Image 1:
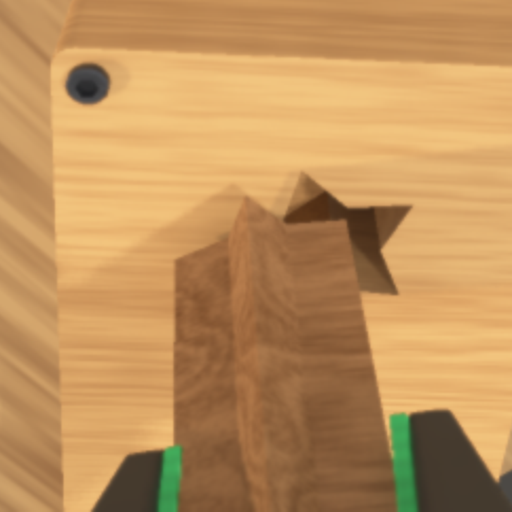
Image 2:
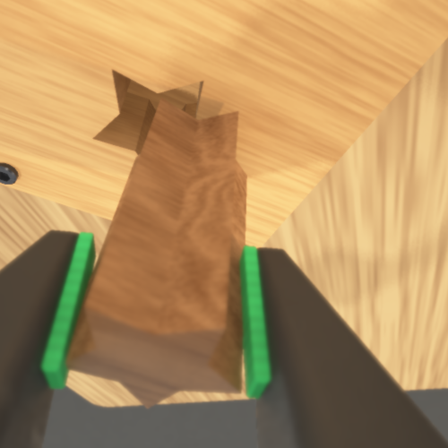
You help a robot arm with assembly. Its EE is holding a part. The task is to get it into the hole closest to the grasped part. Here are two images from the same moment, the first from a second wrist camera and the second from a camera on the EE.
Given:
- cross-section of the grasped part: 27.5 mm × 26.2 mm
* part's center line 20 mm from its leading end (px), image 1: x=277, y=373
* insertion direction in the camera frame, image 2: [0.05, -0.77, 0.64]
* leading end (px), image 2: x=193, y=150
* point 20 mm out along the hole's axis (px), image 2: x=144, y=186
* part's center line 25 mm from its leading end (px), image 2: x=180, y=219
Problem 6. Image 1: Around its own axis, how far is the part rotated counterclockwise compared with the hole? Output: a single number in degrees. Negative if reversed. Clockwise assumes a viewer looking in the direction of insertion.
-1
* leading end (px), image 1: x=266, y=258
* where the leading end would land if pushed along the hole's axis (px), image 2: x=194, y=144
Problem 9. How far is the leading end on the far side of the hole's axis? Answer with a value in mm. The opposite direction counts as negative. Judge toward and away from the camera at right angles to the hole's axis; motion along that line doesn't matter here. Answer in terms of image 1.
-1.2
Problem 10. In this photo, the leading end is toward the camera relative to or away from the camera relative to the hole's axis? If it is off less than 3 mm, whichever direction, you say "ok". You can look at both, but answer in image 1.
ok
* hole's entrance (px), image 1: x=325, y=248
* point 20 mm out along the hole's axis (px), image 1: x=335, y=352
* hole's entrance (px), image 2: x=157, y=128
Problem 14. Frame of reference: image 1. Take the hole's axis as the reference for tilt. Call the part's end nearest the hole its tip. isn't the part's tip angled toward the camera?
yes
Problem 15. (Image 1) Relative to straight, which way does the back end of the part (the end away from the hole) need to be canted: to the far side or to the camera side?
Camera side
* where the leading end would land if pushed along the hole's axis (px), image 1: x=266, y=246
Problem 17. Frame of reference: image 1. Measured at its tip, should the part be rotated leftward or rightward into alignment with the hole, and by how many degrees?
Rightward, 3°
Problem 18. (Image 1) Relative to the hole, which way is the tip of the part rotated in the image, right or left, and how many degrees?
Left, 3 degrees
